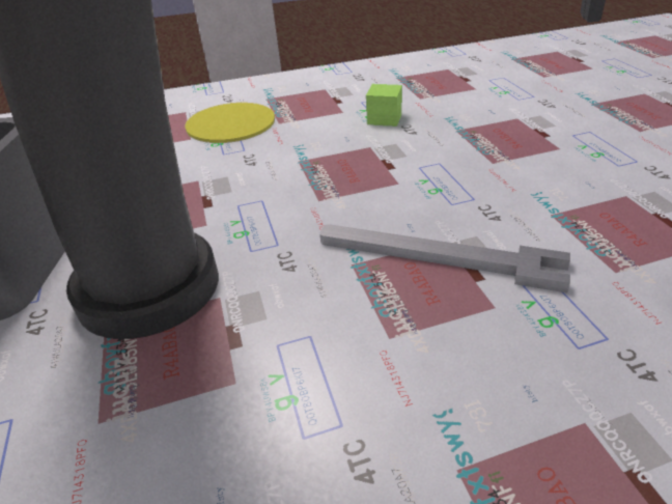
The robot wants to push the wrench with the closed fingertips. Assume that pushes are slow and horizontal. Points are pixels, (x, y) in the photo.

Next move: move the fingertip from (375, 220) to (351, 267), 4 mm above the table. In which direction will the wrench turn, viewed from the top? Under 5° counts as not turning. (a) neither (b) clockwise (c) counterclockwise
c
